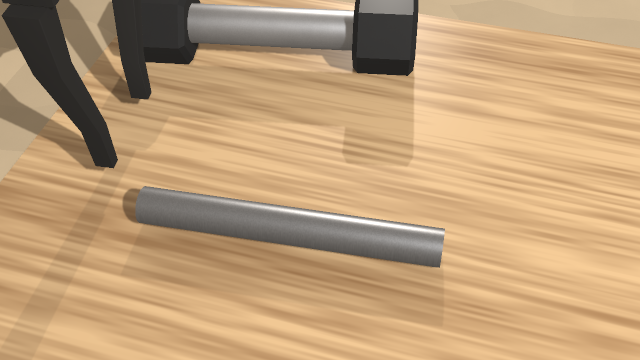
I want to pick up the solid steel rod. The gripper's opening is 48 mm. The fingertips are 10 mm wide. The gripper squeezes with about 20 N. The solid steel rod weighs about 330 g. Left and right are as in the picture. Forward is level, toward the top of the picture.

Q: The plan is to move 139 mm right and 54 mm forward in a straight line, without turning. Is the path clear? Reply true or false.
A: false
